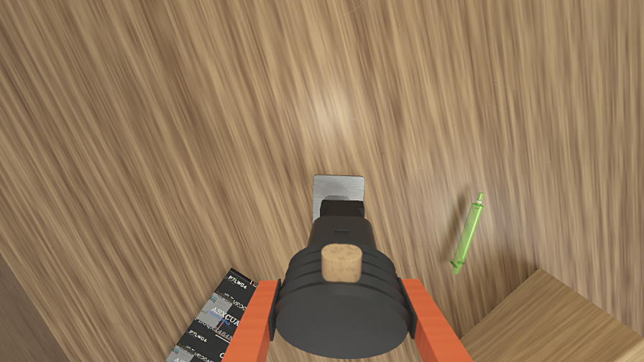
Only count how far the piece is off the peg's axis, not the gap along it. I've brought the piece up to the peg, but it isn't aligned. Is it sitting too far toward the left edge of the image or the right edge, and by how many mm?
The right edge, 3.0 mm
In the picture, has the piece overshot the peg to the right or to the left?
It has overshot to the right.
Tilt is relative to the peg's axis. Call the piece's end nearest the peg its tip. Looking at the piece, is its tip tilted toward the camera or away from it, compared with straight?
toward
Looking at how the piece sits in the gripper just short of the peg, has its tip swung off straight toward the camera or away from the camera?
Its tip has swung 6° toward the camera.
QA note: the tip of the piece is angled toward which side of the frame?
Right
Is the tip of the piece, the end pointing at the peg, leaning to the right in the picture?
Yes
